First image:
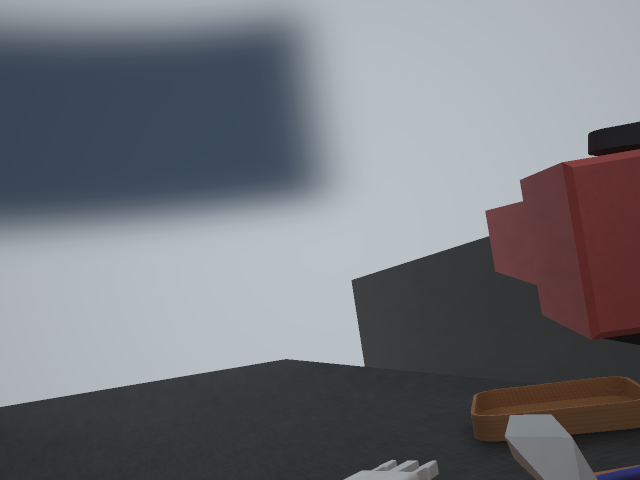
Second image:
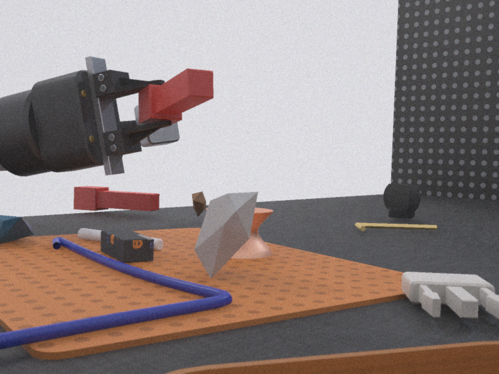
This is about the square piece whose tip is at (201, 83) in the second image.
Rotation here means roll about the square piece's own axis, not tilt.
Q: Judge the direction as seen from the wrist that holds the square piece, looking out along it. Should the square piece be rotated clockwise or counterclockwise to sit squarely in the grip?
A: Clockwise
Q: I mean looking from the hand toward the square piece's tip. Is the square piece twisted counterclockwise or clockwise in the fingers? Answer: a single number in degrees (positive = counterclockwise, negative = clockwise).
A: +9
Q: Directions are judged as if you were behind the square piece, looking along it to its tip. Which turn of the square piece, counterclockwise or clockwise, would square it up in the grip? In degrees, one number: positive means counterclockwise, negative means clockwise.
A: -9
